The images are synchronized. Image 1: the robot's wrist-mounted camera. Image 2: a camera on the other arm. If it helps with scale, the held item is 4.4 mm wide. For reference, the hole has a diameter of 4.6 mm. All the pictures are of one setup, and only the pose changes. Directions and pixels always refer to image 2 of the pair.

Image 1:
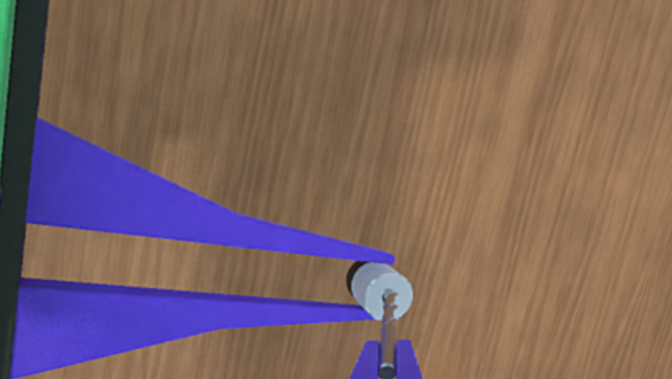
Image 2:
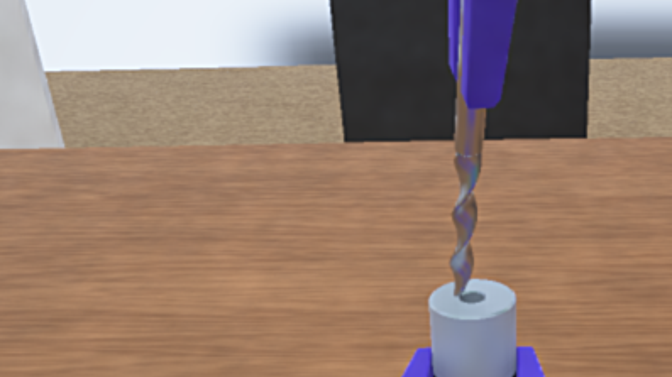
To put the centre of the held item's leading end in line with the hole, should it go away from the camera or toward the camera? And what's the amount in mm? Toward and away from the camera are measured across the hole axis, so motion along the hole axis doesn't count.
away, 0.4 mm

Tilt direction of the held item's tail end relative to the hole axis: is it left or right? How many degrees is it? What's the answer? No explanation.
right, 4.4°

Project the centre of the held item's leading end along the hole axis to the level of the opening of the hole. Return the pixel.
[460, 298]

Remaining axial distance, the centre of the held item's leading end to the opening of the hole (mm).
2.0 mm

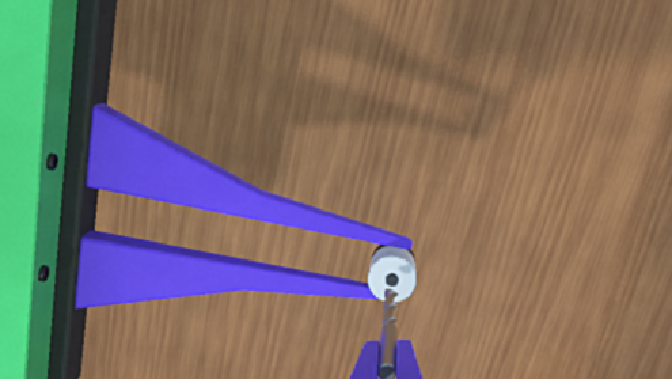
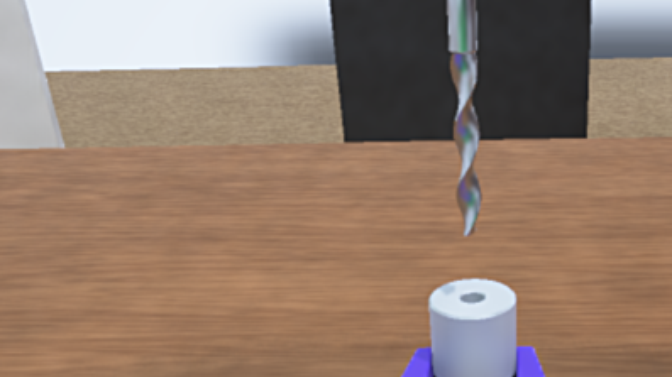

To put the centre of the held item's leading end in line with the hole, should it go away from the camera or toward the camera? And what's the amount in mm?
0.0 mm

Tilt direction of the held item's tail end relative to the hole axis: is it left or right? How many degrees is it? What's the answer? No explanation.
0.0°

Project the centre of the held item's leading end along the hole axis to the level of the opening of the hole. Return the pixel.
[472, 297]

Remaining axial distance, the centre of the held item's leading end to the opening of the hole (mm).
13.1 mm

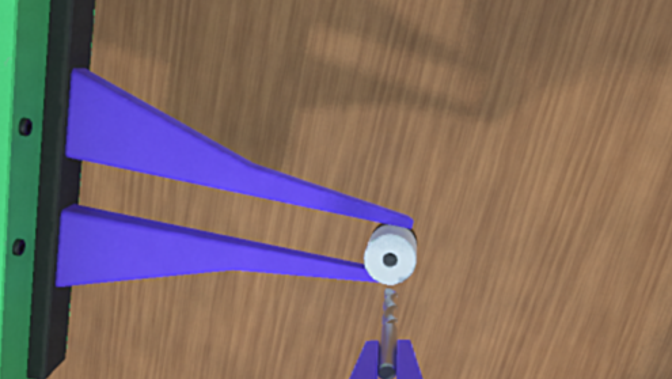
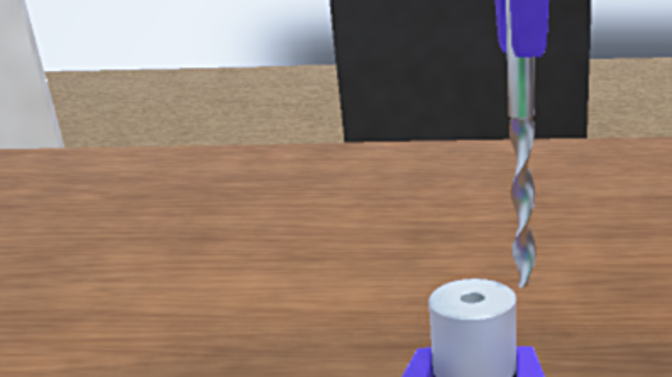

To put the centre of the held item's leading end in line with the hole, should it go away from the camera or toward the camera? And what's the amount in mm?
toward, 2.7 mm

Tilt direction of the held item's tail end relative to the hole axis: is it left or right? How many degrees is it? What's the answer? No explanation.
left, 0.6°

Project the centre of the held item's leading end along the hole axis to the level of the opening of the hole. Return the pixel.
[524, 289]

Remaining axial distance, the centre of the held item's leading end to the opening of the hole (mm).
1.4 mm

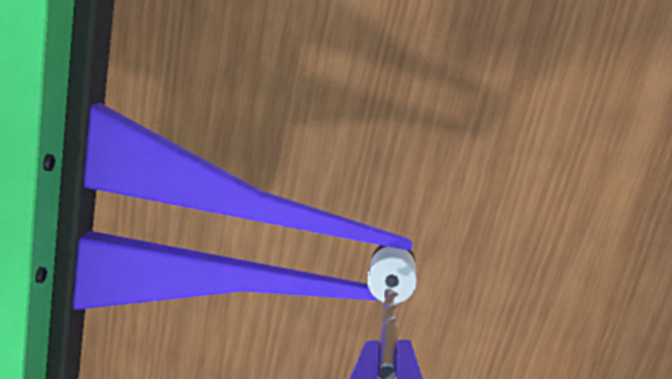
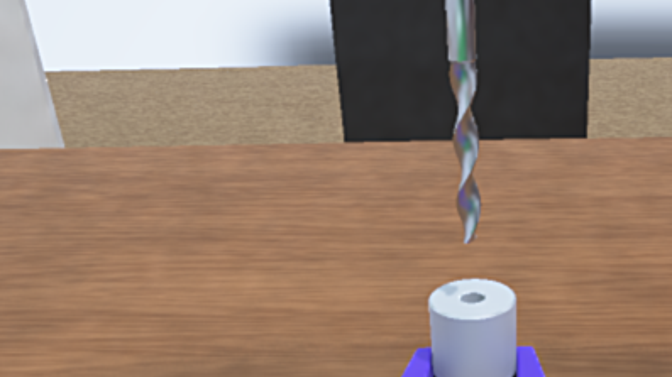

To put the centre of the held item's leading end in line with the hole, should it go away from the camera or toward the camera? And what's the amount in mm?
0.0 mm

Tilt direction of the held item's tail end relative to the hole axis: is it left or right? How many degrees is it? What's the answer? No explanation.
left, 0.3°

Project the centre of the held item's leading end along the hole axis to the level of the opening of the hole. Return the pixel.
[472, 297]

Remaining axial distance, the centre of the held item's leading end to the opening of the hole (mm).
11.6 mm
